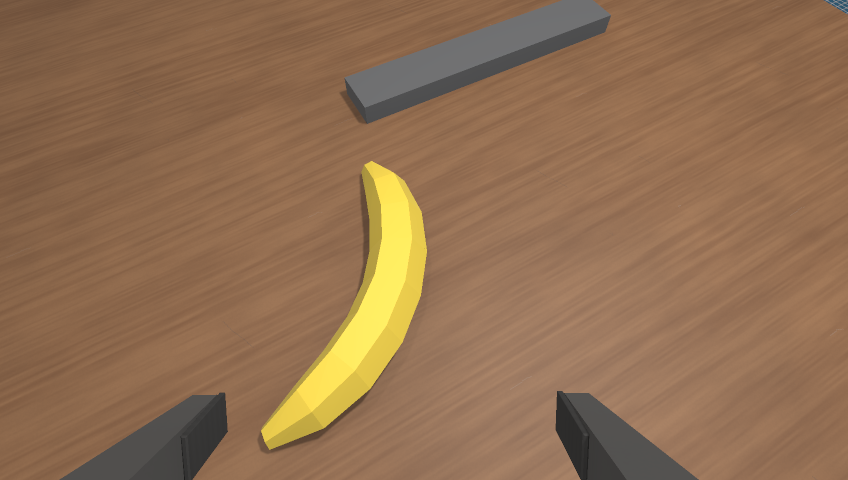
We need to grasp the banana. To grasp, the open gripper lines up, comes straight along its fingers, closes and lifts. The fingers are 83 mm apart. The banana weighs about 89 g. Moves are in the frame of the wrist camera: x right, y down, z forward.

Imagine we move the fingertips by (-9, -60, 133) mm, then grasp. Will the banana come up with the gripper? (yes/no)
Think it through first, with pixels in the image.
Open fingertips: (311, 208) and (470, 207)
Their height above the table: 40 mm
Way in: clear.
Between the pads: nothing. They close 12 mm short of it.
Answer: no

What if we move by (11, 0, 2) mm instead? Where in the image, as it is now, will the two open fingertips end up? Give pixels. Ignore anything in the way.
(273, 408) and (596, 407)

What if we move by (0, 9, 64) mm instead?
(294, 376) and (510, 375)
